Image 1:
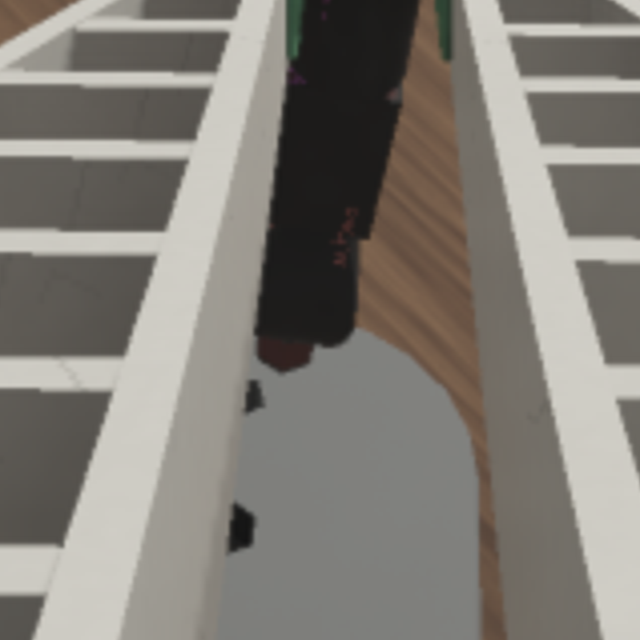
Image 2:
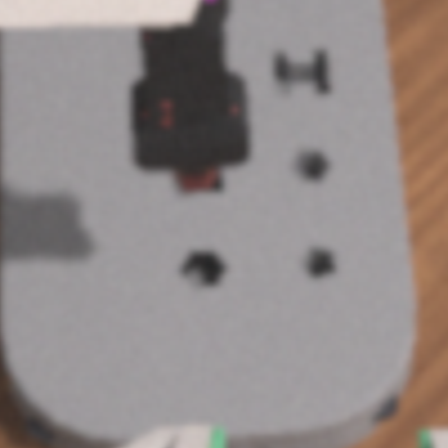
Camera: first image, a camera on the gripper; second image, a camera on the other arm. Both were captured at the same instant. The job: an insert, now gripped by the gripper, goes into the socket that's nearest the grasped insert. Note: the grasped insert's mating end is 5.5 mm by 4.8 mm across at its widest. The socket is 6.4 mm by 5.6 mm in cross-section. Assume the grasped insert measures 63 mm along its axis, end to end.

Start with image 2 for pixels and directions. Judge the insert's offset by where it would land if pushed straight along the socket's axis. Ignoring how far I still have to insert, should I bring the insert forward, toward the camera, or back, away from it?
I should bring it back.
